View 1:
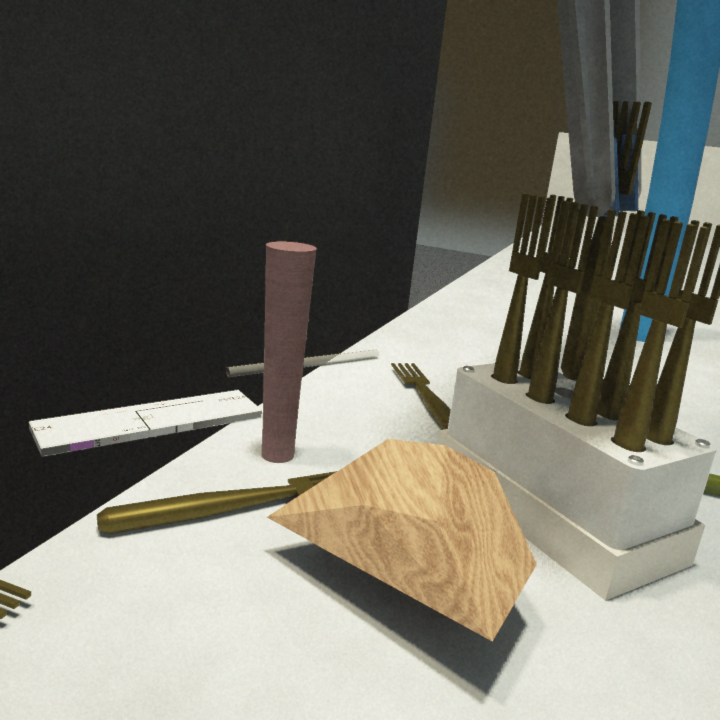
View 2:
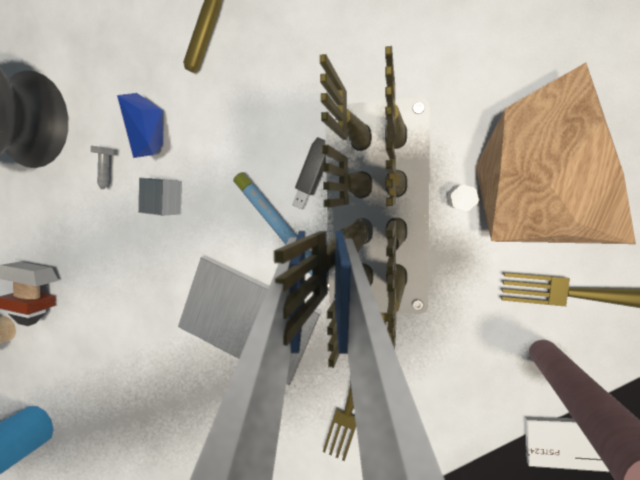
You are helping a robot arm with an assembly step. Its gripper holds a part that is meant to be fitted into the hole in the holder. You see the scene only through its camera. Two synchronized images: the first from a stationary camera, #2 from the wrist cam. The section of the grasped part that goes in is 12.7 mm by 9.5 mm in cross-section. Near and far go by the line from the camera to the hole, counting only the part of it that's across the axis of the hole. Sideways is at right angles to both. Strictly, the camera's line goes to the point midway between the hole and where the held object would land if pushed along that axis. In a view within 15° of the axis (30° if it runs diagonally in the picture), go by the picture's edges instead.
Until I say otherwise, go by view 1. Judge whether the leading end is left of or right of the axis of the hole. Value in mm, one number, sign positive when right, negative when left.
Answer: 0.3
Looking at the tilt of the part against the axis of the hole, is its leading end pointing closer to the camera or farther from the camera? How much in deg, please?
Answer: 0 degrees
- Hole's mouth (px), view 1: (567, 393)
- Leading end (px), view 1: (571, 377)
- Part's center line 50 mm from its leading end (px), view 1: (593, 277)
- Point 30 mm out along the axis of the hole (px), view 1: (579, 335)
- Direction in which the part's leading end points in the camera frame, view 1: [-0.10, 0.94, 0.33]
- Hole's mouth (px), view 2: (362, 231)
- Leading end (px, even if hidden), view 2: (360, 232)
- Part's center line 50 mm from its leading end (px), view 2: (345, 244)
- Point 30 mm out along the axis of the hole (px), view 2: (355, 237)
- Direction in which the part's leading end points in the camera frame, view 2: [0.23, -0.12, 0.97]
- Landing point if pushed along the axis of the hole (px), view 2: (362, 230)
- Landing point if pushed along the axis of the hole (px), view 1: (567, 393)
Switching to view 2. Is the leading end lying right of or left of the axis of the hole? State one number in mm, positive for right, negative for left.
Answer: 0.0
